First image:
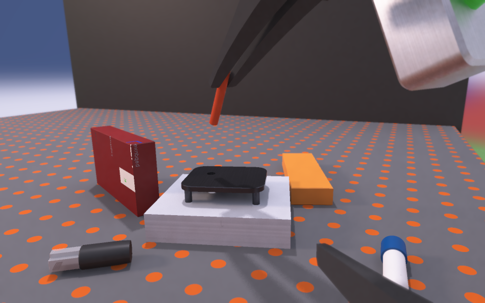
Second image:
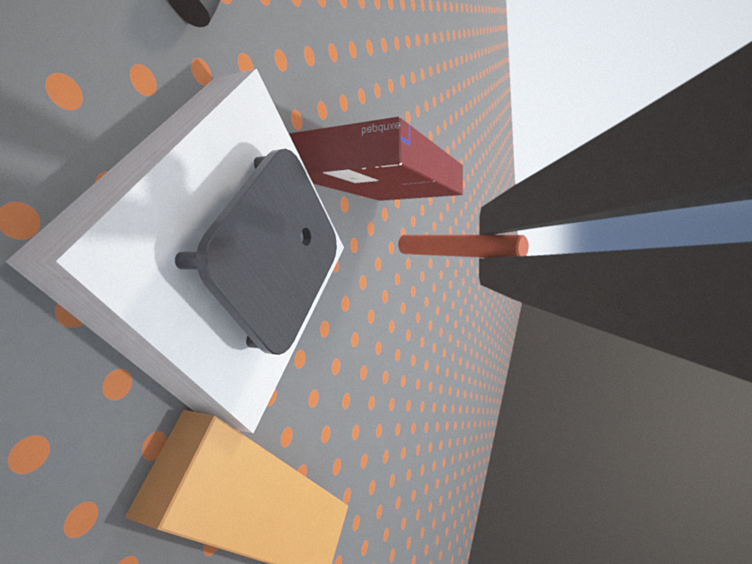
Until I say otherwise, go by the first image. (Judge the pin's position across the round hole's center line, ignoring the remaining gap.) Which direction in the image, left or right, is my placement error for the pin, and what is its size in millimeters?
Right, 3 mm

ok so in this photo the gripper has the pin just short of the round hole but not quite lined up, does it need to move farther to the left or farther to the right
farther to the left

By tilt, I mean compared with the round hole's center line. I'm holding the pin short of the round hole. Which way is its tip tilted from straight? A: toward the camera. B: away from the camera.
B

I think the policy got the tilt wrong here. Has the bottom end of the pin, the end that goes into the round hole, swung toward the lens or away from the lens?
away

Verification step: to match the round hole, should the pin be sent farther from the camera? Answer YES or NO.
NO

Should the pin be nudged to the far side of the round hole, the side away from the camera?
No

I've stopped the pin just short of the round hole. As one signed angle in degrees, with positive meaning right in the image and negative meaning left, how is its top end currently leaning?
14°

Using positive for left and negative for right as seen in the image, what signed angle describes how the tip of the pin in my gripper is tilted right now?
14°
